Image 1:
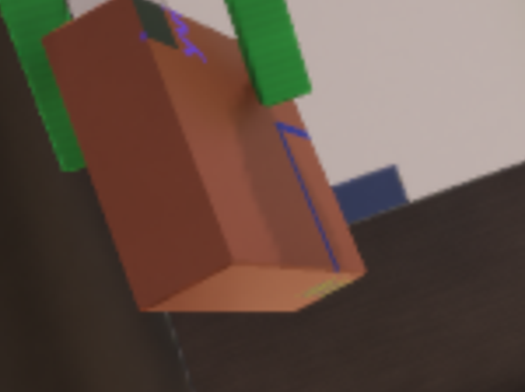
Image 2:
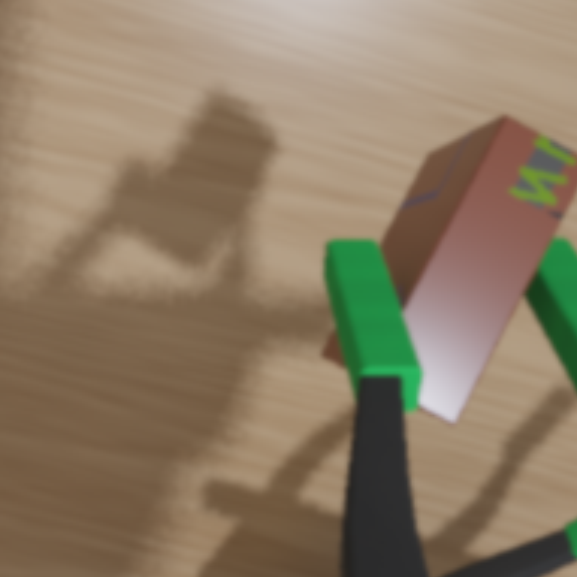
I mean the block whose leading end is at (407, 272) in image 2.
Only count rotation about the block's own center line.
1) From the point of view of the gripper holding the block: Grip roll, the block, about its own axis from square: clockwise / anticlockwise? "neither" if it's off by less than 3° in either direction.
Clockwise
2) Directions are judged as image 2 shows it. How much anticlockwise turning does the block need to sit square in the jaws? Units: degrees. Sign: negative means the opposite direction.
29.3
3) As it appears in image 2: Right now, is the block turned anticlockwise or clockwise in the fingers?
Clockwise
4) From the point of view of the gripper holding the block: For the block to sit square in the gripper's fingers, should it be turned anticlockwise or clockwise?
Anticlockwise
